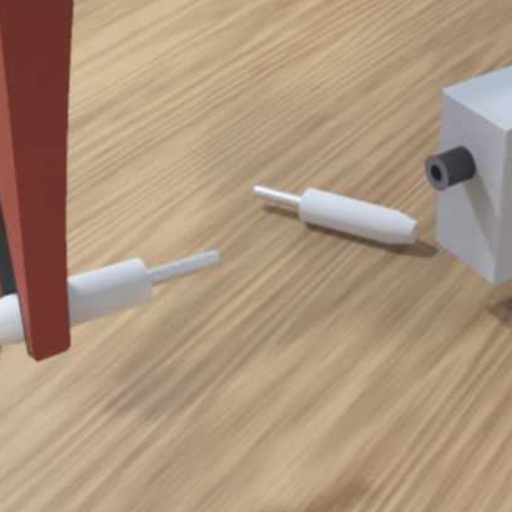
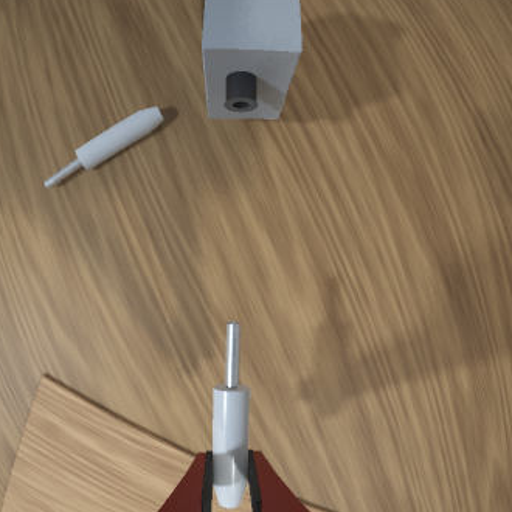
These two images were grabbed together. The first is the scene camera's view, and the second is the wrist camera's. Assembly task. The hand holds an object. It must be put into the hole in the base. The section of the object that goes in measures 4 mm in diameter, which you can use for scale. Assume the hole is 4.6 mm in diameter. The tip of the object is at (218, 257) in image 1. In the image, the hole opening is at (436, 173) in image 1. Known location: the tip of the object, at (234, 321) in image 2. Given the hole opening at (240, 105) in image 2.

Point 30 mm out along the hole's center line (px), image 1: (335, 211)
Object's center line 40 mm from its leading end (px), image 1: (44, 310)
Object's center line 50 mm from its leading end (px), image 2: (229, 491)
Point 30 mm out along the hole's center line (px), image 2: (239, 207)
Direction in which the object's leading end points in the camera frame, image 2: [0.04, -1.00, -0.07]
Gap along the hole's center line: 60 mm
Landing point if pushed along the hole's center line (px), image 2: (234, 107)
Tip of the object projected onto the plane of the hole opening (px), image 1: (432, 176)

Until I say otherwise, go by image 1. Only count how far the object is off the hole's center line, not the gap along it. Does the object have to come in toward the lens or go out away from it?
in

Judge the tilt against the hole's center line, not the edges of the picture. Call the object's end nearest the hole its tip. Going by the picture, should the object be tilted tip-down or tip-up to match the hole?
tip-up

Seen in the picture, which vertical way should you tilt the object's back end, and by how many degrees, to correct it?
Down, 4°

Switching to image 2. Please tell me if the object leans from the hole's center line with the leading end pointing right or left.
Right

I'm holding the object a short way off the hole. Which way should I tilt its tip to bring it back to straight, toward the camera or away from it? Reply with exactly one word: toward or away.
toward
